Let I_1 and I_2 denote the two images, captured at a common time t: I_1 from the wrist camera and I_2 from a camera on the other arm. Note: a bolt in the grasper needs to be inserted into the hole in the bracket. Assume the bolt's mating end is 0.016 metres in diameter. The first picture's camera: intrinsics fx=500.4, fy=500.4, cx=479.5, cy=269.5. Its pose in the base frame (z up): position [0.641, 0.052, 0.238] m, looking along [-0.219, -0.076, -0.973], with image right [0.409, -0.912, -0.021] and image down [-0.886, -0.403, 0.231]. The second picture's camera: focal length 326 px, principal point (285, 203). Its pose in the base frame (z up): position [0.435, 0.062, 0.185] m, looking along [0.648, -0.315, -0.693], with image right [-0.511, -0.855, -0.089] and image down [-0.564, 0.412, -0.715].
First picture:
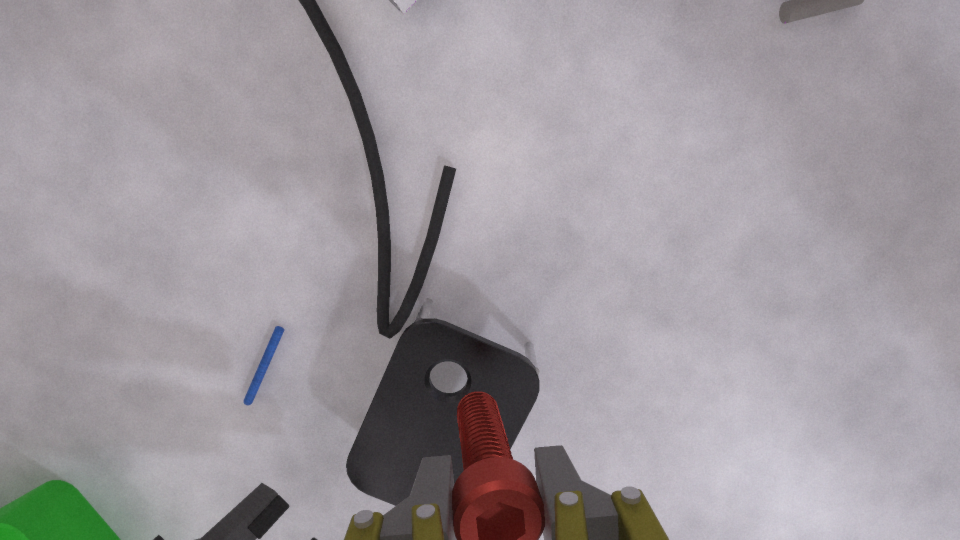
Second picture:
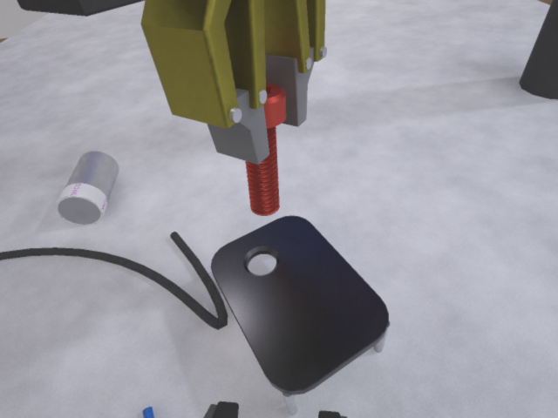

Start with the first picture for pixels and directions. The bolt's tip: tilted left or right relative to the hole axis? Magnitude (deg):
Left, 7°
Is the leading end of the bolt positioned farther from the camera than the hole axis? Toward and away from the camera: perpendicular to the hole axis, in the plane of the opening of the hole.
No
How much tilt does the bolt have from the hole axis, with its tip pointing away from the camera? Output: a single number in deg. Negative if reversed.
+1
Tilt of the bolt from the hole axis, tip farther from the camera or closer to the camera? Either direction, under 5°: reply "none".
none
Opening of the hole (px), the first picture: (447, 381)
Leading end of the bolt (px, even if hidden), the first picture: (477, 409)
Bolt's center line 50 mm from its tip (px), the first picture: (494, 495)
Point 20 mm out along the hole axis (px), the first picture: (443, 403)
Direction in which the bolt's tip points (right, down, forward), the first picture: [-0.11, -0.22, 0.97]
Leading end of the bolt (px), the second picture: (265, 207)
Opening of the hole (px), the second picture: (261, 260)
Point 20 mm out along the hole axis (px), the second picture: (256, 237)
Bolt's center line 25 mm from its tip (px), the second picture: (261, 167)
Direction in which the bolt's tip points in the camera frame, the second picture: [0.02, 0.79, 0.61]
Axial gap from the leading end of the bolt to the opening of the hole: 30 mm
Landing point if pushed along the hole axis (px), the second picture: (271, 242)
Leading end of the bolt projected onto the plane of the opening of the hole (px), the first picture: (478, 375)
